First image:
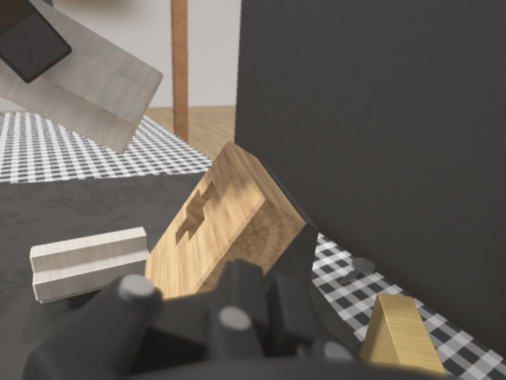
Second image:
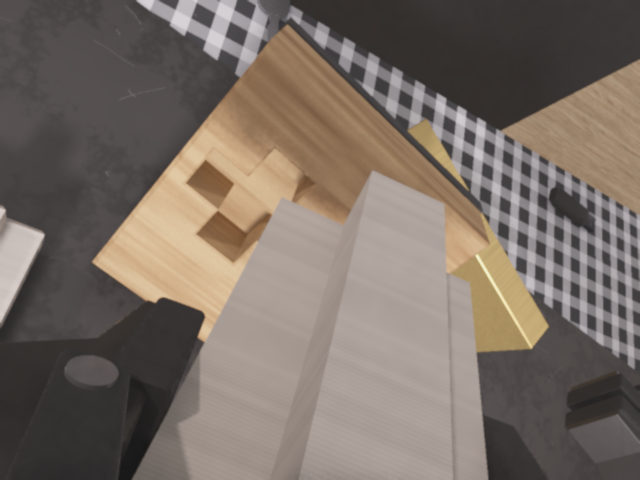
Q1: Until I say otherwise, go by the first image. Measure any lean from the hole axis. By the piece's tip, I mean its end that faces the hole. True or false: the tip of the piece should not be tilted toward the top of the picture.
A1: True

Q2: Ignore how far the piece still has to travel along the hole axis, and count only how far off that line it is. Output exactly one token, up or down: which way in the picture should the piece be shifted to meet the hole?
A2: down

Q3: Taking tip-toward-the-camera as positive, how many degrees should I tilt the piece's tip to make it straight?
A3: -3 degrees

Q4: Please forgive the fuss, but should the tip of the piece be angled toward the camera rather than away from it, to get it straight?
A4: No

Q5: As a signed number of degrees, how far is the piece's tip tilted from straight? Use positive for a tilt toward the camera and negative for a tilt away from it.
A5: +3°

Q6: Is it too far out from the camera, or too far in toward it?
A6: Too far in toward the camera, 26 mm.
